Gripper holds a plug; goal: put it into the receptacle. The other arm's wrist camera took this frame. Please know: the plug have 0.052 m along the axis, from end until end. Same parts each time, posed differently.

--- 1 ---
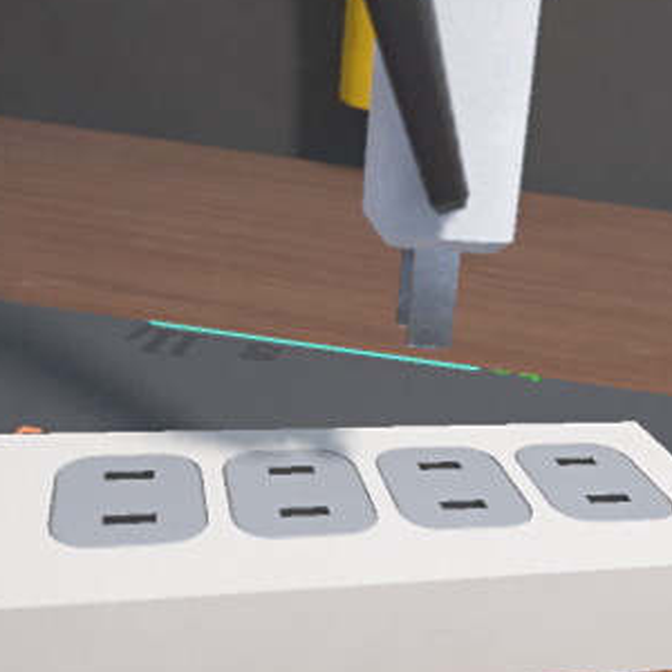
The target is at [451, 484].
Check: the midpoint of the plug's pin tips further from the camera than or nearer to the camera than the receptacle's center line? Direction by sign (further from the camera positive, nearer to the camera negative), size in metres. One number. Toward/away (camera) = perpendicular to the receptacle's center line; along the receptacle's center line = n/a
-0.002
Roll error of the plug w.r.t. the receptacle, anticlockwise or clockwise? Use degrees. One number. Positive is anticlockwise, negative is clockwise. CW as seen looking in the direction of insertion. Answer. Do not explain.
-8.7
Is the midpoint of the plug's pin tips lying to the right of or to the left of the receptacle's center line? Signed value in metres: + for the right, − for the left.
-0.007
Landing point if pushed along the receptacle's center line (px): [404, 485]

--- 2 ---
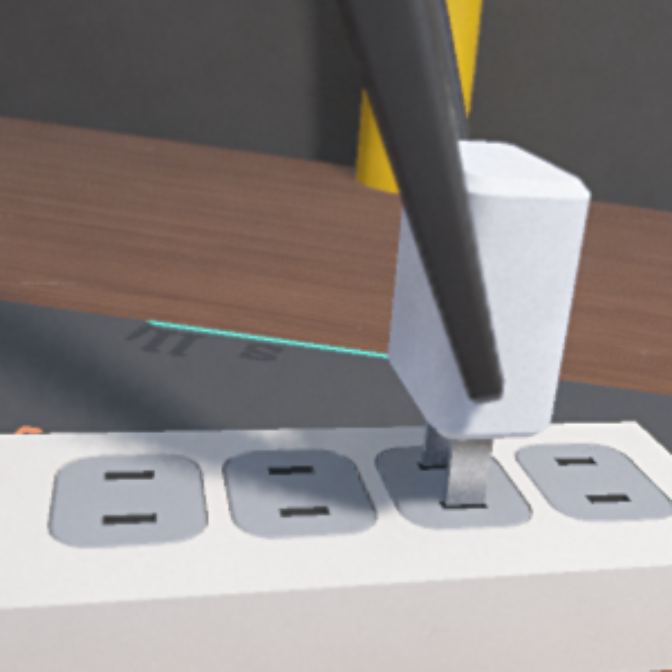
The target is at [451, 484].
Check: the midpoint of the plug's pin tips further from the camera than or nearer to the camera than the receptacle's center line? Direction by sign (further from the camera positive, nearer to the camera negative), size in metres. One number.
0.000
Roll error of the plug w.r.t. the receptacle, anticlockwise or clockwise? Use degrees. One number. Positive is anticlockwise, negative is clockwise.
0.0
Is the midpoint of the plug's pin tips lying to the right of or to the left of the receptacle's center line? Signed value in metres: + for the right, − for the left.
0.000
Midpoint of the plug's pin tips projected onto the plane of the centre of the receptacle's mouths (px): [451, 484]

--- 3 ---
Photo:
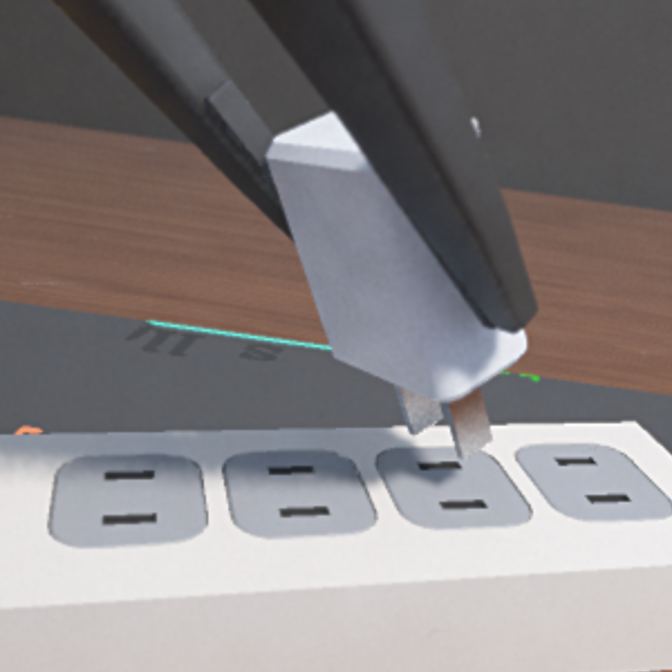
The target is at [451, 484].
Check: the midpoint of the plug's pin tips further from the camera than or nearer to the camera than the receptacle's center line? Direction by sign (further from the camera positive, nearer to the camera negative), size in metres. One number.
0.003
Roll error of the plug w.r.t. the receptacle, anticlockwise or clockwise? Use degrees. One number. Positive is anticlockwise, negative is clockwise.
22.2
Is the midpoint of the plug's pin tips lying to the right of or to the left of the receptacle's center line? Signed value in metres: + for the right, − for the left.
-0.001
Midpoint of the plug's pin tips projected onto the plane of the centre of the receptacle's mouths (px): [445, 475]

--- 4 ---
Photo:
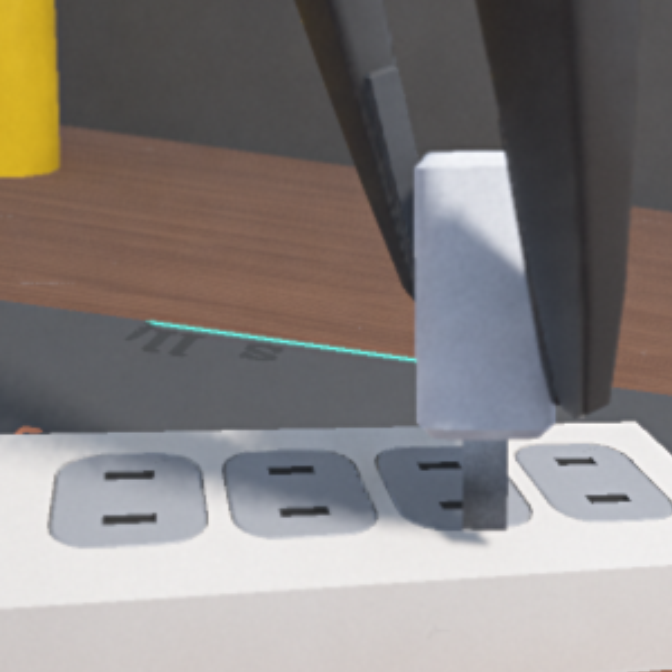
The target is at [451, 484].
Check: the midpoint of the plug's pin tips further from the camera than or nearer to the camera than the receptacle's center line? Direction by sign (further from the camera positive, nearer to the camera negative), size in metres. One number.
-0.012
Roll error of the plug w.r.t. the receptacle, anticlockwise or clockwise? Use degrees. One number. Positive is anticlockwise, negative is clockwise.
-19.8
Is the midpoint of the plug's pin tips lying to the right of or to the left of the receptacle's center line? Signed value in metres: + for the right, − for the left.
0.006
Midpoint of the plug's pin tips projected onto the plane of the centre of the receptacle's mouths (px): [483, 528]
